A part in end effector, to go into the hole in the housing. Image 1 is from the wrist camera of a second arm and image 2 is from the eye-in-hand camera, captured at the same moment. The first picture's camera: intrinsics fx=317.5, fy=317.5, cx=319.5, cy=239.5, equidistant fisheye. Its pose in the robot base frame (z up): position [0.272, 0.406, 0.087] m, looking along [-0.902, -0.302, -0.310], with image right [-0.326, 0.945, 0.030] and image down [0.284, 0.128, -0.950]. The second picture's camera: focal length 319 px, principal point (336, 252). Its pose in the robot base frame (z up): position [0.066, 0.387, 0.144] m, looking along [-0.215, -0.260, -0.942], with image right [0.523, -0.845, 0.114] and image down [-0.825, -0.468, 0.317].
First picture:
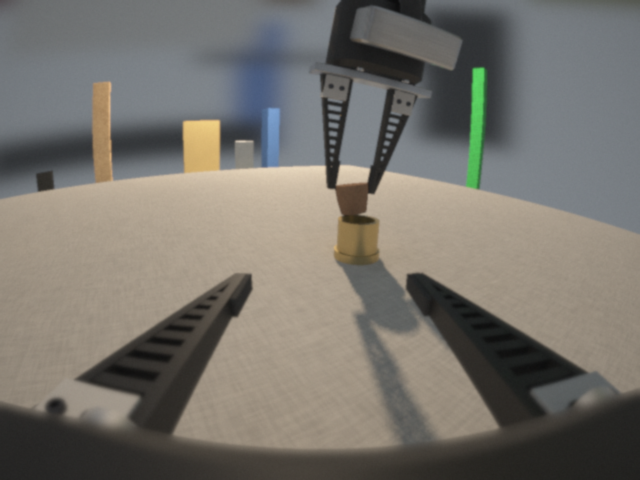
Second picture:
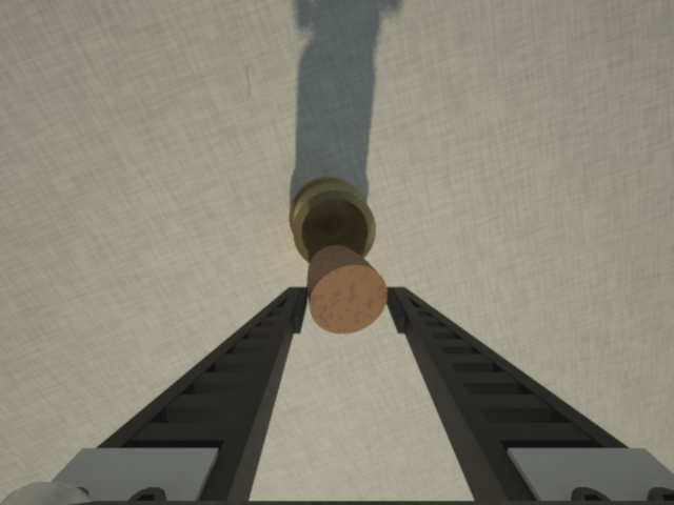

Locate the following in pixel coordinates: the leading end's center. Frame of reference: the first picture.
(353, 212)

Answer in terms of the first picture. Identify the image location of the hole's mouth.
(358, 219)

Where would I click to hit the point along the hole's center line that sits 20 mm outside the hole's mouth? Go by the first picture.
(360, 192)

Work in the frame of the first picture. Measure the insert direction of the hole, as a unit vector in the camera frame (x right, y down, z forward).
[-0.03, 0.95, 0.31]

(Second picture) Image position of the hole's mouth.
(335, 232)

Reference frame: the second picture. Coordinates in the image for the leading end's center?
(334, 269)

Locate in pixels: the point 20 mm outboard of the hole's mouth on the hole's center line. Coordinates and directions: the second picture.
(341, 248)

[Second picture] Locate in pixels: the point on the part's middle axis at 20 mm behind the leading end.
(347, 297)

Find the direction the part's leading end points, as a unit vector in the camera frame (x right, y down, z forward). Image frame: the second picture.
[-0.23, -0.41, 0.88]

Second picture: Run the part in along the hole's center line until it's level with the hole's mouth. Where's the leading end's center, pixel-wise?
(333, 267)

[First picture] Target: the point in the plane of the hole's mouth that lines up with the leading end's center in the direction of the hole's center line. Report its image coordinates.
(353, 214)

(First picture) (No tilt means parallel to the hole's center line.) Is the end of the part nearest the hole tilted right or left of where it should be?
right

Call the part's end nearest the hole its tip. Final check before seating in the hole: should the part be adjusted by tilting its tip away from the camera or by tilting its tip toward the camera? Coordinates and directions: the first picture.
It should be adjusted by tilting its tip 3° away from the camera.

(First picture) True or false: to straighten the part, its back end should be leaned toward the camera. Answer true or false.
true

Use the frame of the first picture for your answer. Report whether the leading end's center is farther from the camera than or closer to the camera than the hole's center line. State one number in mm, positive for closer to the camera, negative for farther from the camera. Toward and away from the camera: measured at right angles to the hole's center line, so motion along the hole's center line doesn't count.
-13.6
